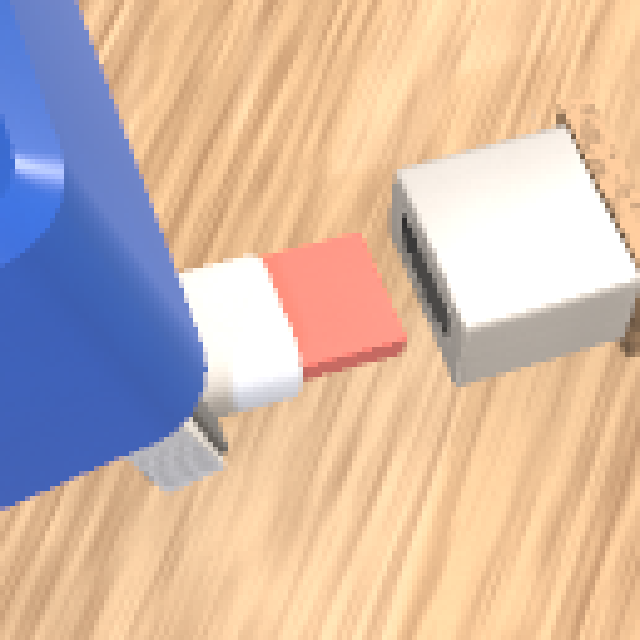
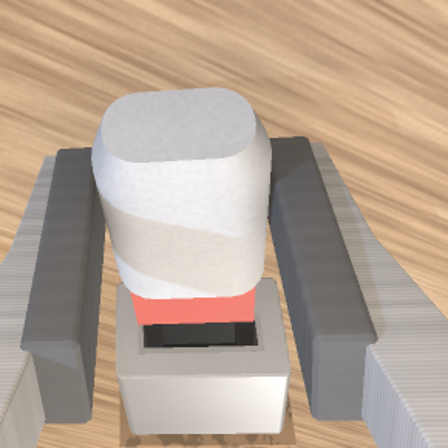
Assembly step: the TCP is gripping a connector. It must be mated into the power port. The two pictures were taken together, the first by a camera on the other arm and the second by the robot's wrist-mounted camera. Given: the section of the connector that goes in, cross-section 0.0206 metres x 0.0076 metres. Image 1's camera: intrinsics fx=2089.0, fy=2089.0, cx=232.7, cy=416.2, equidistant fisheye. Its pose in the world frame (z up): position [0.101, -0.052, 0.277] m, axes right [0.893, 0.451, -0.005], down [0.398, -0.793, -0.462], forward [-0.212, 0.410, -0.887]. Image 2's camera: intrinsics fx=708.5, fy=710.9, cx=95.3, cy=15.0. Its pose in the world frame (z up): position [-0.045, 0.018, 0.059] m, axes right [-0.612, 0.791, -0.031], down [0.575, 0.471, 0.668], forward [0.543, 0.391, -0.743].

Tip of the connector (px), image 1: (381, 297)
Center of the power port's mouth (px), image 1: (425, 278)
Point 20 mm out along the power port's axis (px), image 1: (304, 312)
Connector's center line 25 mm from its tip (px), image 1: (230, 336)
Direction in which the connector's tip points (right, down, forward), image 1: [0.95, -0.26, 0.20]
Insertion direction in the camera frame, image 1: [0.95, -0.28, 0.14]
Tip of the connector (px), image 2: (193, 302)
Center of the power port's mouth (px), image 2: (198, 325)
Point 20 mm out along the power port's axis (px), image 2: (195, 272)
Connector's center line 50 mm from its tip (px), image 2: (179, 147)
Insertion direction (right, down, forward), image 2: [0.12, 0.74, 0.66]
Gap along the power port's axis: 8 mm
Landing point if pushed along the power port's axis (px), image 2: (195, 321)
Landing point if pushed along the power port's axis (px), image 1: (426, 284)
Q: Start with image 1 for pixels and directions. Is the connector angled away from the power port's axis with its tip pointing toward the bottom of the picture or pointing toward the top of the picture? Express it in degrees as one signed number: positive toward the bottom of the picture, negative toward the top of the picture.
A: 1
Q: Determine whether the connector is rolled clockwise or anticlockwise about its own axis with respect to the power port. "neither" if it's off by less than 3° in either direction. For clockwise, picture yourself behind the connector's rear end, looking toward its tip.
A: neither
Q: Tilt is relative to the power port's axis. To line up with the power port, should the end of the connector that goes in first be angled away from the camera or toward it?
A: toward
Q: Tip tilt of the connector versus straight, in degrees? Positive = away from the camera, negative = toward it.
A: +3°
